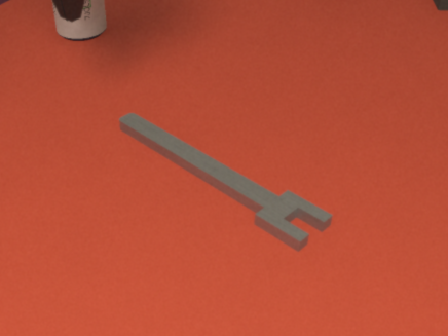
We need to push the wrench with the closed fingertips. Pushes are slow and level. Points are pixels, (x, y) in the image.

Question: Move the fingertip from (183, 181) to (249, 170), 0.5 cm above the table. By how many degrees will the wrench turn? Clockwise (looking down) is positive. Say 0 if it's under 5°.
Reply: 0
